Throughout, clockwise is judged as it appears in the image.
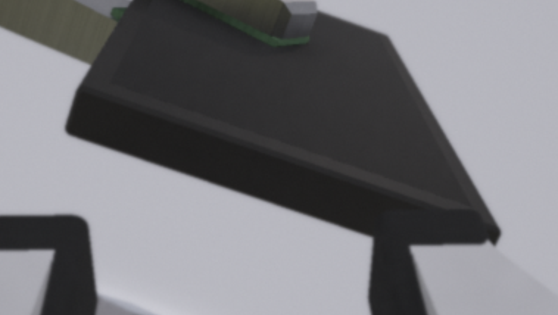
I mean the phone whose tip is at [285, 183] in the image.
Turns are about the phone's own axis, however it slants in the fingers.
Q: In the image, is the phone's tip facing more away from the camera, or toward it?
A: toward
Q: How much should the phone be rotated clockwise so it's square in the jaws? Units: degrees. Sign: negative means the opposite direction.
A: +1
